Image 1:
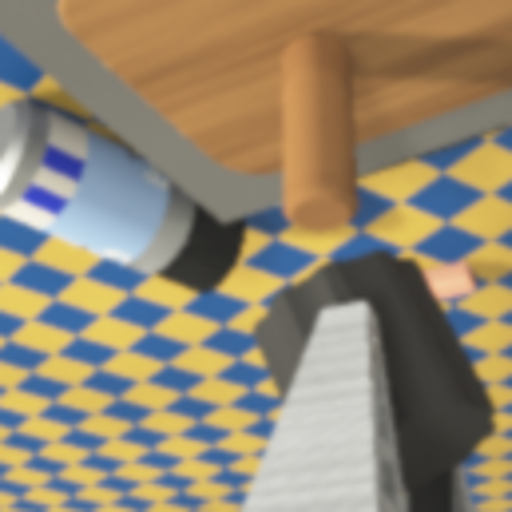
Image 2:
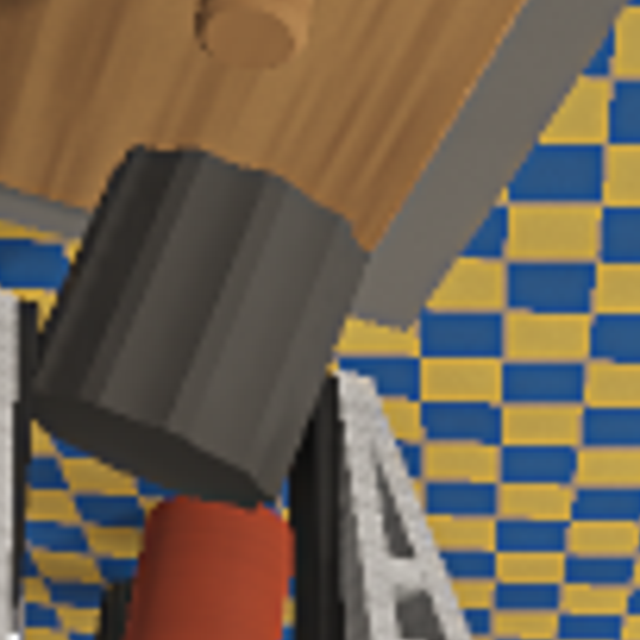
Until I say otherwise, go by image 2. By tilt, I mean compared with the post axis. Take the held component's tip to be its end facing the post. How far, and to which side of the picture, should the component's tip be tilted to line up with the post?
12° to the left

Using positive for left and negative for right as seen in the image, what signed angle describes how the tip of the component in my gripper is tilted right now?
-12°

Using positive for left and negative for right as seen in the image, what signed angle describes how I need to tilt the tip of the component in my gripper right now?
12°

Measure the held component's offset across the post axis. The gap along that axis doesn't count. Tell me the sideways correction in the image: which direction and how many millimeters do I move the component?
Left, 1.6 mm

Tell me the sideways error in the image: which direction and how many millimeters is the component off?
Right, 1.6 mm

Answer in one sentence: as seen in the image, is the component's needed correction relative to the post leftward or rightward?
Its needed correction is leftward.

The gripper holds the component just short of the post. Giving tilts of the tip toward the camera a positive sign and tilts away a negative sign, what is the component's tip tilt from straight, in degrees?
+17°

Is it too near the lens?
No

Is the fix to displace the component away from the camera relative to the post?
No

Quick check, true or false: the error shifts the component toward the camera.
False
